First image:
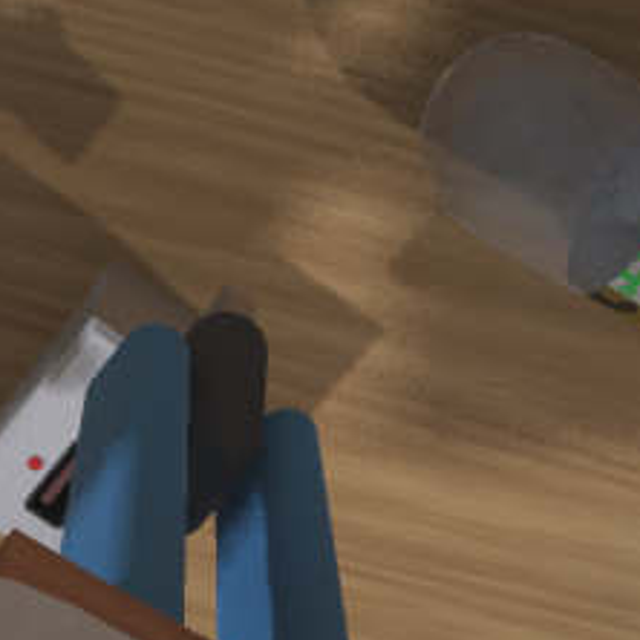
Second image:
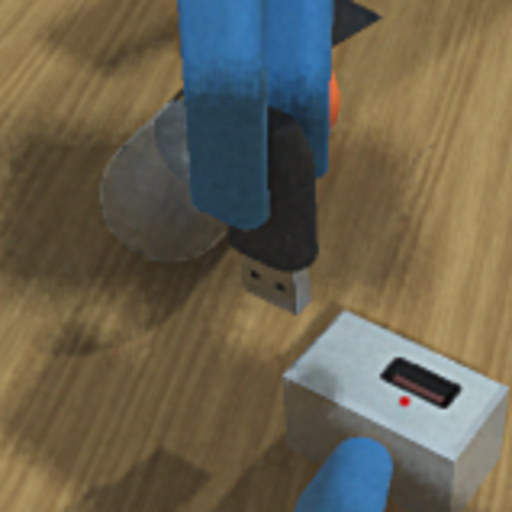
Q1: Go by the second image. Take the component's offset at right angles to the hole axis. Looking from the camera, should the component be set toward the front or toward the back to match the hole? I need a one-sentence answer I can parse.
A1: It should be set toward the front.
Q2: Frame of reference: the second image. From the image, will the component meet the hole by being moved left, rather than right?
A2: No
